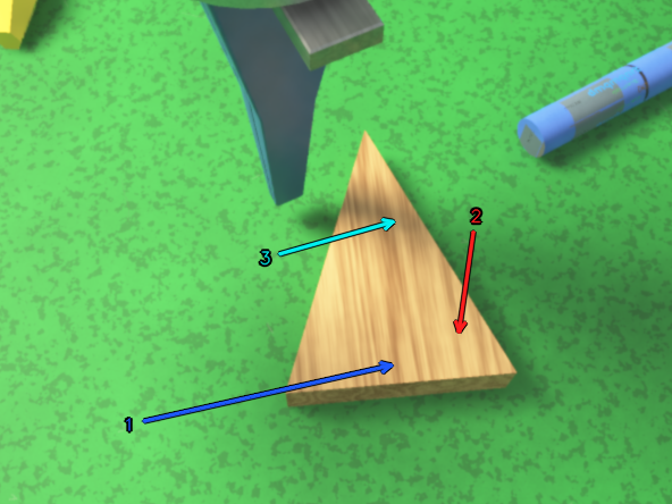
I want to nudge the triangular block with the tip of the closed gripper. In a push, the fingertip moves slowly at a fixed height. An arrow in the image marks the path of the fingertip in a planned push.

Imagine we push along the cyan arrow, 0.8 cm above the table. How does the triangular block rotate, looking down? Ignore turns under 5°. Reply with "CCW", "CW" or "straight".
CW
